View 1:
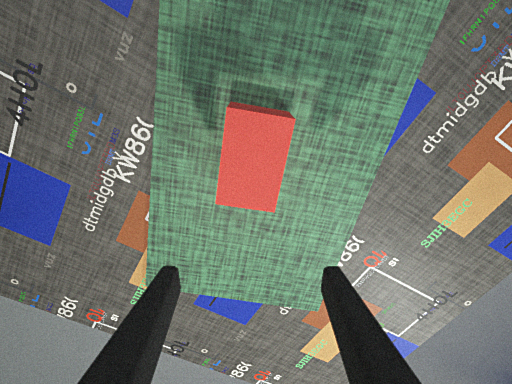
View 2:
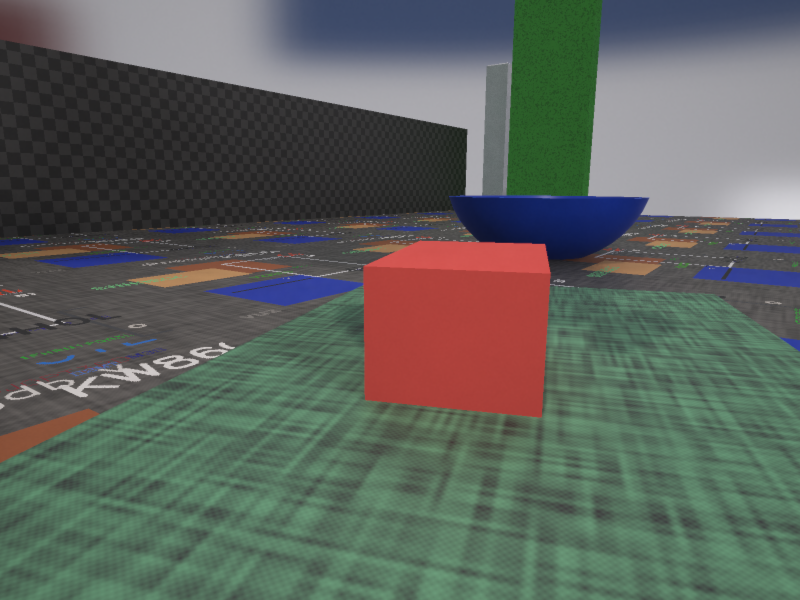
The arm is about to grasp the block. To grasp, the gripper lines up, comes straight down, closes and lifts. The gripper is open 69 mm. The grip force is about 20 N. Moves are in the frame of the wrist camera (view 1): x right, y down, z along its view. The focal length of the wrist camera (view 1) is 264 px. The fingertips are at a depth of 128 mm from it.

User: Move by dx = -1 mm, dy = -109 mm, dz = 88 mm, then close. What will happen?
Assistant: It's held firmly, and lifts cleanly.

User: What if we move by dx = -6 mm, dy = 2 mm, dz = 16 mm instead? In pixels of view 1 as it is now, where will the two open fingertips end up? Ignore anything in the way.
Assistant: [177, 271] and [304, 271]

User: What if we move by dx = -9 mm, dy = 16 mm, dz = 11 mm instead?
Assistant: [169, 302] and [300, 302]

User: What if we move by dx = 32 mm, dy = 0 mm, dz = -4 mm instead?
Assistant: [245, 281] and [392, 281]

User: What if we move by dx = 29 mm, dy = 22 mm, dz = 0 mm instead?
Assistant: [240, 322] and [381, 322]

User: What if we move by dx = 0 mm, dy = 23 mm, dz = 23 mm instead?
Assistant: [191, 306] and [312, 306]

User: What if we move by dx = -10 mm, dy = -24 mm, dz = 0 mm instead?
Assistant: [157, 228] and [300, 228]

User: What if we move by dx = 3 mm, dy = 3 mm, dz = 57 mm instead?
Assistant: [207, 255] and [305, 255]

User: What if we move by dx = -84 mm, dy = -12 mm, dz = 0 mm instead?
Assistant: [5, 252] and [149, 253]
